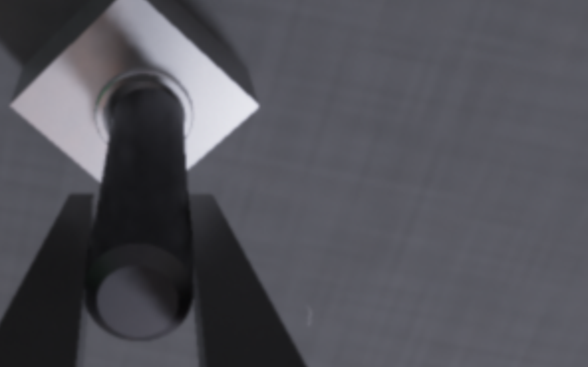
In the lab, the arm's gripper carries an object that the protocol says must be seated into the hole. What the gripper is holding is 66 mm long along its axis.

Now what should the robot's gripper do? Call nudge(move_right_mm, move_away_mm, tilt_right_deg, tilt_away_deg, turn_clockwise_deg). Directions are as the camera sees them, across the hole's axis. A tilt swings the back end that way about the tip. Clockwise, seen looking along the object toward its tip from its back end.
nudge(-0.8, 0.0, 2, 5, 0)
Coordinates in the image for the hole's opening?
(144, 117)
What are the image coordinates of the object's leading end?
(148, 118)
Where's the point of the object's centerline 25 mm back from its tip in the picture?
(145, 169)
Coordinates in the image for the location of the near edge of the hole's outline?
(143, 82)
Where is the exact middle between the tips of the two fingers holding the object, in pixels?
(140, 209)
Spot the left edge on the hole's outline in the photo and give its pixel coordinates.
(106, 117)
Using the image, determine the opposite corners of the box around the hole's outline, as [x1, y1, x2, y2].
[106, 82, 181, 151]
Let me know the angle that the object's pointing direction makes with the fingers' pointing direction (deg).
6
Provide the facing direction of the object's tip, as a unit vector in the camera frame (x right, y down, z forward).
[0.04, -0.28, 0.96]
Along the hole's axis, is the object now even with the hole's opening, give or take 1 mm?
Yes
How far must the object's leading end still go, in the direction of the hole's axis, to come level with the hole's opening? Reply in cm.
0.06 cm
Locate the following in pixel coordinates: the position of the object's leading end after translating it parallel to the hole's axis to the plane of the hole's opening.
(148, 117)
